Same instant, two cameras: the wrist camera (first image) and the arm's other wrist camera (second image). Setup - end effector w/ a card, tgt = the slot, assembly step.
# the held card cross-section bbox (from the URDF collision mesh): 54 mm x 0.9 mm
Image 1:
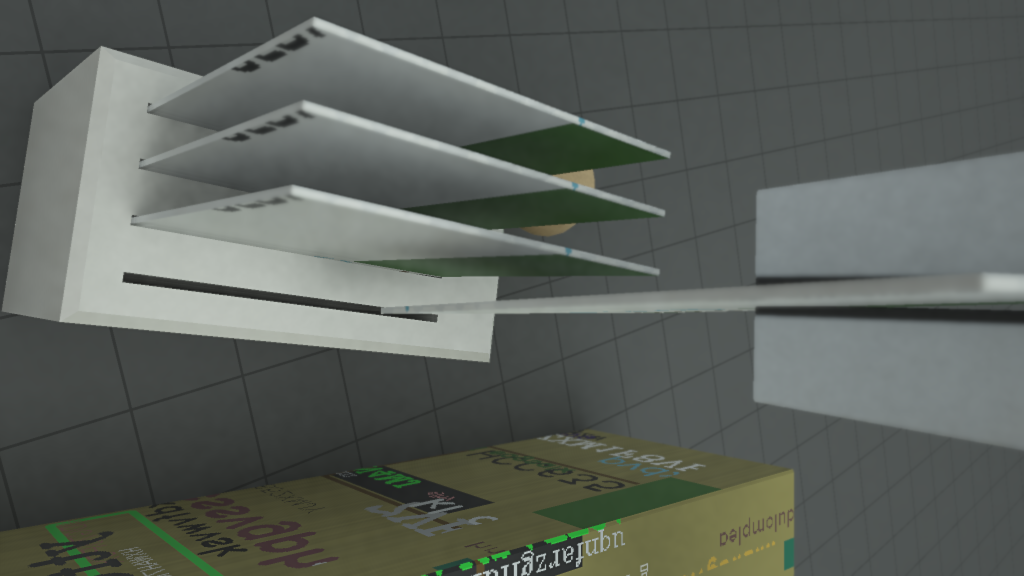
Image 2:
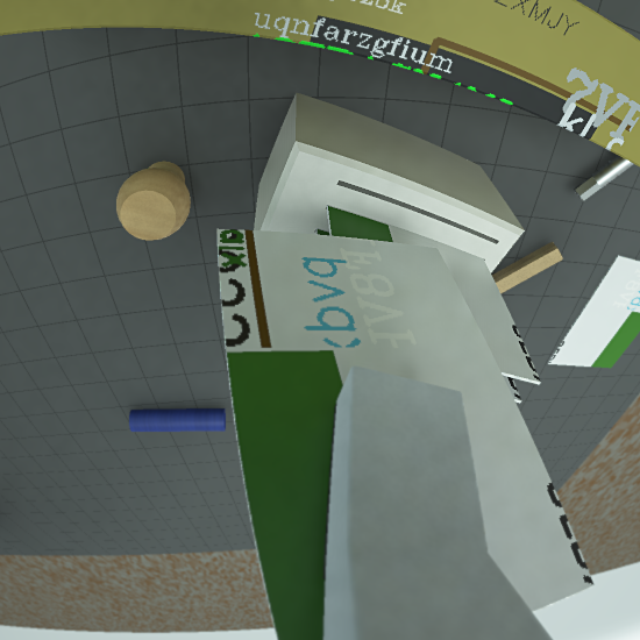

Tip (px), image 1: [535, 310]
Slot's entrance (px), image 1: [301, 300]
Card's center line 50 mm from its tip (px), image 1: [785, 301]
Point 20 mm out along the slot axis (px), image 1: [363, 303]
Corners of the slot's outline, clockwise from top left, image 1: [129, 272], [434, 314], [433, 322], [128, 283]
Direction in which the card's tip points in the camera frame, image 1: [-0.52, 0.04, 0.85]
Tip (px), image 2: [335, 237]
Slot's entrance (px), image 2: [425, 212]
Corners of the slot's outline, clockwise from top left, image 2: [341, 181], [497, 240], [494, 243], [339, 185]
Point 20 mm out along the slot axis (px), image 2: [441, 252]
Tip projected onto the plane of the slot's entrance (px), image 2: [328, 187]
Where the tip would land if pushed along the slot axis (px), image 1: [446, 306]
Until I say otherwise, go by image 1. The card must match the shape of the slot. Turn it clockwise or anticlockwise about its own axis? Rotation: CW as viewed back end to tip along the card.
Clockwise
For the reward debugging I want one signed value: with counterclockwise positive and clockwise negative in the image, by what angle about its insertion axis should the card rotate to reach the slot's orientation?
-7°
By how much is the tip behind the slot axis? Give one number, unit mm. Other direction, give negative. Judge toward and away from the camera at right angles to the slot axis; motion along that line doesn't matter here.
29.0
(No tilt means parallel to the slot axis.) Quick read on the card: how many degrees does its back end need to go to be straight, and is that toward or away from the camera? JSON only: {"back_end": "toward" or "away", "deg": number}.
{"back_end": "away", "deg": 9}
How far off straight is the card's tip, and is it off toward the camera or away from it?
9°, away from the camera
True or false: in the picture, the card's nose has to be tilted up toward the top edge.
True
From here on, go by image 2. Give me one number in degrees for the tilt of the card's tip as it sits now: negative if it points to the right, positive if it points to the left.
+6°
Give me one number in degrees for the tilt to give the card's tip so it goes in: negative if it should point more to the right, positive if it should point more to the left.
-6°
